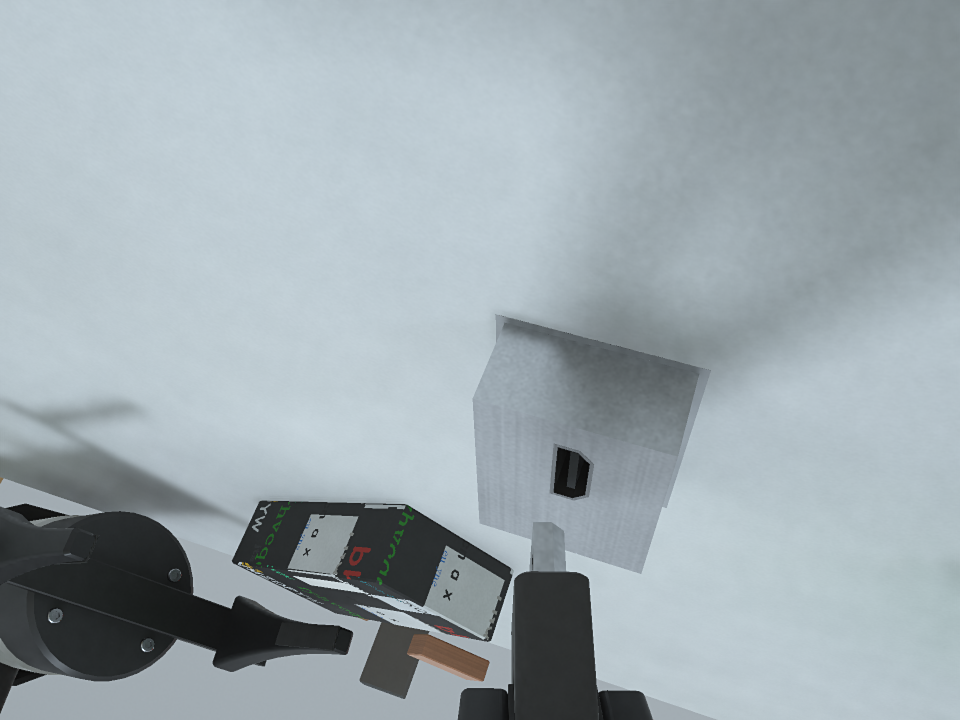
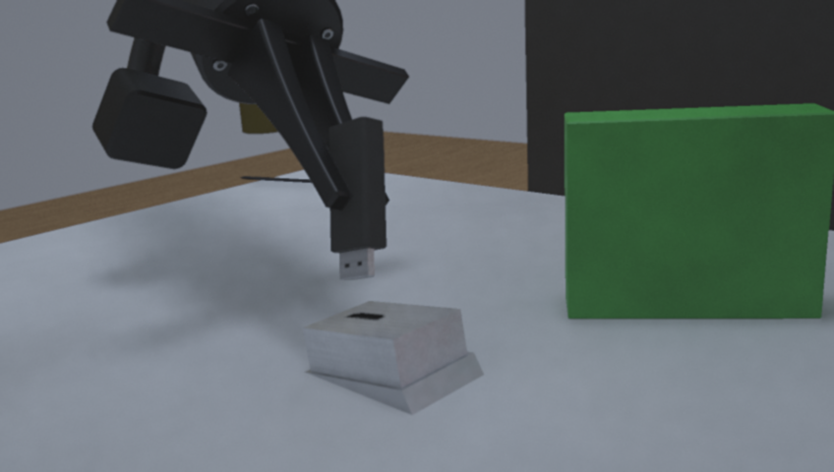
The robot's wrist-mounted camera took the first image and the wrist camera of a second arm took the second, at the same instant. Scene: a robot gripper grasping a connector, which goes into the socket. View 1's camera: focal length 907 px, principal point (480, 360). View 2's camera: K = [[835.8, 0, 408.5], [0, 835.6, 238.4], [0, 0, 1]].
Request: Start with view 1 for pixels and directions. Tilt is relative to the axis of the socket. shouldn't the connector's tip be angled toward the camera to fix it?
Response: yes
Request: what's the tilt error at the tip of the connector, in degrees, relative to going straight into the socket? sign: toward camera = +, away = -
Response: -10°
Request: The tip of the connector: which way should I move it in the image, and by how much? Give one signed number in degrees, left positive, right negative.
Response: -18°
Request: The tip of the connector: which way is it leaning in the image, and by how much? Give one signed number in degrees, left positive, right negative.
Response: 18°
